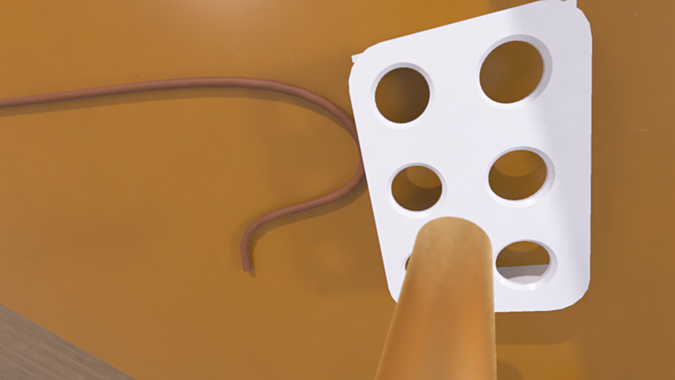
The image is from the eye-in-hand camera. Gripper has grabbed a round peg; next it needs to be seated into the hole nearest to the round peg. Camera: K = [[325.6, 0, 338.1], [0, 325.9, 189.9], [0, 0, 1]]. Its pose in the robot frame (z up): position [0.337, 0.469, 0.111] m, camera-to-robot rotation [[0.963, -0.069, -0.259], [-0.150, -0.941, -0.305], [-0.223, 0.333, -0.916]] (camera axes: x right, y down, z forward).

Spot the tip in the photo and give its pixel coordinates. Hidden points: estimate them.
(452, 244)
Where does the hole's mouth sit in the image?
(416, 191)
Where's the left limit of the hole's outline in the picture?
(390, 193)
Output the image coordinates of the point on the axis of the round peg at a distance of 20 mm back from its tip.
(446, 289)
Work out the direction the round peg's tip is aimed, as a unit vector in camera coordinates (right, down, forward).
[0.36, -0.47, 0.81]
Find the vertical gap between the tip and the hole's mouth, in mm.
59
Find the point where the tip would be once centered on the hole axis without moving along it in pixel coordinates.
(415, 250)
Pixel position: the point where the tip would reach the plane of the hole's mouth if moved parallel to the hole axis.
(440, 186)
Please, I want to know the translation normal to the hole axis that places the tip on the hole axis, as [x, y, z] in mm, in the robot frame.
[-11.8, -1.7, 0.0]
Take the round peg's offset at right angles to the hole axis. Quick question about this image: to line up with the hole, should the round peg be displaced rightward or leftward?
It should be displaced leftward.
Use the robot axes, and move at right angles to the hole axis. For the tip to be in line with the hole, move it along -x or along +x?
-x
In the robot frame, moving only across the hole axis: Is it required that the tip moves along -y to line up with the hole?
yes
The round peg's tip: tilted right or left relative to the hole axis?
right
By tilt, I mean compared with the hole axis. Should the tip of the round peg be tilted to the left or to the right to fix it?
The tip should be tilted to the left.
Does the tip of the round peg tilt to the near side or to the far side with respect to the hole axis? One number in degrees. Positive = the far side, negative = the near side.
-8
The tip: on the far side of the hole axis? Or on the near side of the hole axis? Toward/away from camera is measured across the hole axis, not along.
near side
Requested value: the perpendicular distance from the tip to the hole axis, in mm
12
